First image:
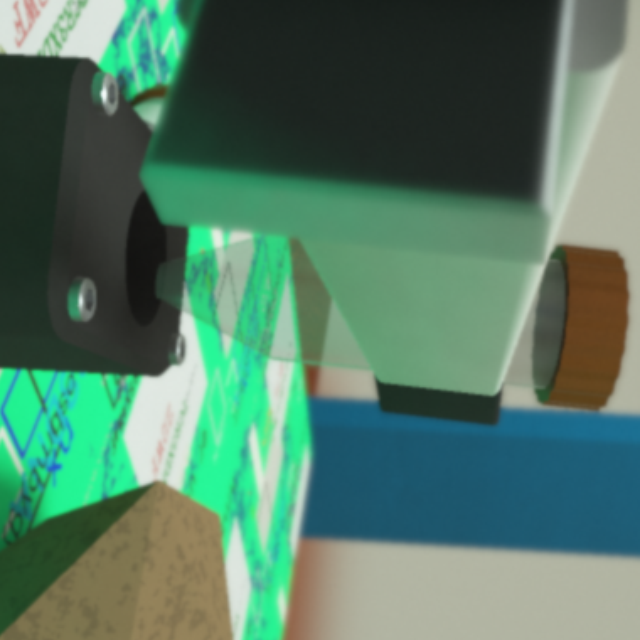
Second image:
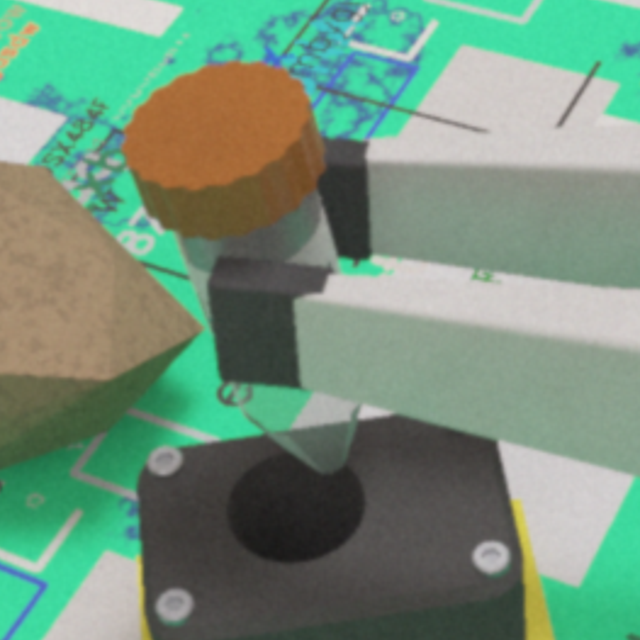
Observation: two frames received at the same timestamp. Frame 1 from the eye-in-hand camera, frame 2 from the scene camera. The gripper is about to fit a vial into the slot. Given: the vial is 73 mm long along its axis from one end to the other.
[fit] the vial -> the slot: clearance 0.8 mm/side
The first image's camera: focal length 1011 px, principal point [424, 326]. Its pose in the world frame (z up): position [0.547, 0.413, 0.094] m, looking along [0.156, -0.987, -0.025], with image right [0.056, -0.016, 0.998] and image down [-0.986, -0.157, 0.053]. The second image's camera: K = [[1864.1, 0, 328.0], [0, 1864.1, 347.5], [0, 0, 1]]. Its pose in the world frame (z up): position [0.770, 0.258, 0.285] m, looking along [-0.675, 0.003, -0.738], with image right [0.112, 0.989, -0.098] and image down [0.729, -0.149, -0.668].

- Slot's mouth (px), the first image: [147, 258]
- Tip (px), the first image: [159, 280]
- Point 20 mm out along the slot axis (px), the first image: [267, 264]
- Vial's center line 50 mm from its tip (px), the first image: [470, 315]
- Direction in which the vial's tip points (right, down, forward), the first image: [-0.99, -0.11, -0.08]
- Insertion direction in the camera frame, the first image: [-1.00, -0.05, 0.02]
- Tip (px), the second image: [329, 460]
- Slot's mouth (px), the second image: [295, 505]
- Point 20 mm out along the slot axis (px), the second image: [281, 427]
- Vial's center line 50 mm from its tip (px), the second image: [255, 241]
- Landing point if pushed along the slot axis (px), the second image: [331, 476]
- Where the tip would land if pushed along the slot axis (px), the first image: [132, 279]

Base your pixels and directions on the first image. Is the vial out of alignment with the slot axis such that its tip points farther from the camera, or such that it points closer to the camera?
Closer

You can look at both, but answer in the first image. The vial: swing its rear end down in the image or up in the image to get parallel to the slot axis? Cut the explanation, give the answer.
Up

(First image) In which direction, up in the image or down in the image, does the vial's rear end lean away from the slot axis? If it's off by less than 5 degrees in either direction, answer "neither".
neither

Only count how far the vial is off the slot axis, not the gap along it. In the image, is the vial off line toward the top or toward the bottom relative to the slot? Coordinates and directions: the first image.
Toward the bottom

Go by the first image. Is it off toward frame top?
No

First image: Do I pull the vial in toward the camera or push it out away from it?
Push it out away from the camera, 7.3 mm.

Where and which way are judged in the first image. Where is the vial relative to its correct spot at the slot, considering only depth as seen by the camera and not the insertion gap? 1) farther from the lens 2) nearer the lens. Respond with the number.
2

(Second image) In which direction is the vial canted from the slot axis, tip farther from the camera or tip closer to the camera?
Closer

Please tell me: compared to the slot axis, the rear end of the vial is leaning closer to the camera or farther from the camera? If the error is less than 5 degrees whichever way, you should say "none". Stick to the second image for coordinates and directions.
none

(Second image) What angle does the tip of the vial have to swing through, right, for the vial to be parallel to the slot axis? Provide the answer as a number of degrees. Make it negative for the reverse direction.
-6.5

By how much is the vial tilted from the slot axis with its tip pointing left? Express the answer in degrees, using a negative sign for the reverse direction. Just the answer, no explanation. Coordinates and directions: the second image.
-6.5
